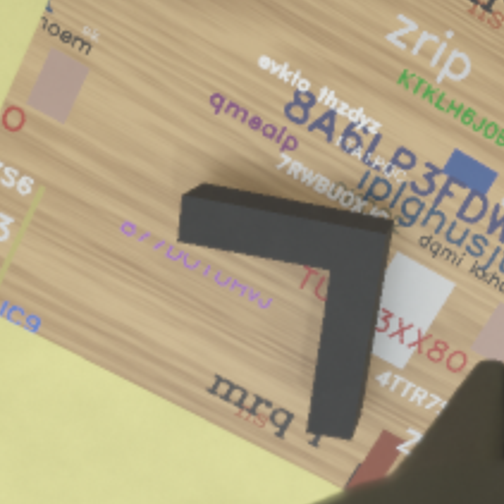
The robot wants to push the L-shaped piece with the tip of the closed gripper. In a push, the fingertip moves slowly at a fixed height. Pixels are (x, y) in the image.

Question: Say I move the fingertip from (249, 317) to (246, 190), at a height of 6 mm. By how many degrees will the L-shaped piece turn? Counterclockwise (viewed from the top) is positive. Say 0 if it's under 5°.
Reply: -24
